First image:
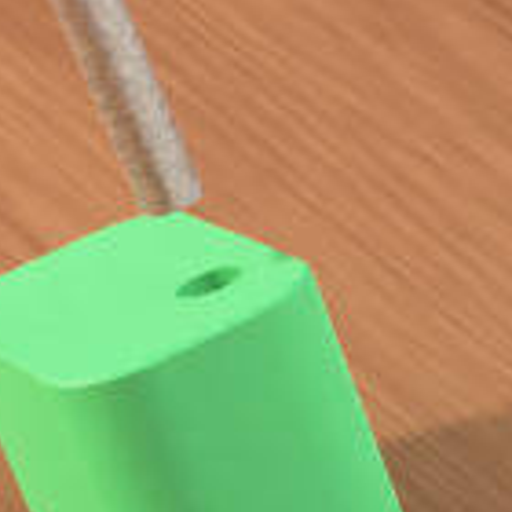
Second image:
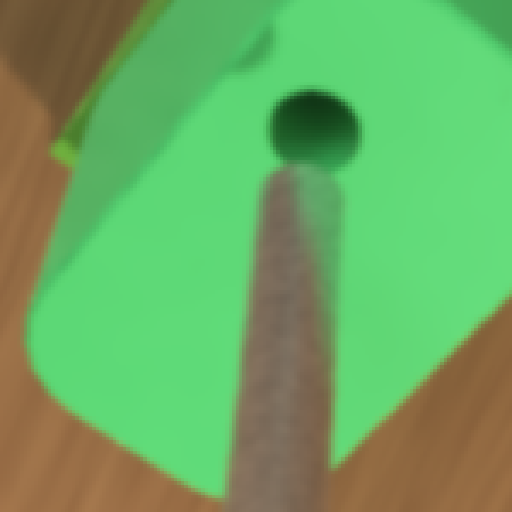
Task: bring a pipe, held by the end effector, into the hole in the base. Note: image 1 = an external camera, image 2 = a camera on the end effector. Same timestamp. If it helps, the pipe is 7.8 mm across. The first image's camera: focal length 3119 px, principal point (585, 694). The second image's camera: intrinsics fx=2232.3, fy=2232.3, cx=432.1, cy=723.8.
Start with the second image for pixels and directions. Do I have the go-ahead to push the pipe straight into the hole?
Not yet. Tilt the pipe's back end 3 degrees left, pivoting on its tip. Move the pipe 1 mm toward the camera. Then slide it straight in.
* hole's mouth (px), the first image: (209, 282)
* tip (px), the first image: (173, 201)
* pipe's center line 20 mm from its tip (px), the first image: (107, 45)
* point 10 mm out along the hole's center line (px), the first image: (179, 205)
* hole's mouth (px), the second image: (314, 132)
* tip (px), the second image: (300, 203)
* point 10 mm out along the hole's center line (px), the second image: (303, 193)
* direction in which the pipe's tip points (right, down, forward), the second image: [0.00, -0.71, 0.71]
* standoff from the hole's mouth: 10 mm
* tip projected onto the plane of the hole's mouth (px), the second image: (312, 139)
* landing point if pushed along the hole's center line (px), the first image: (205, 282)
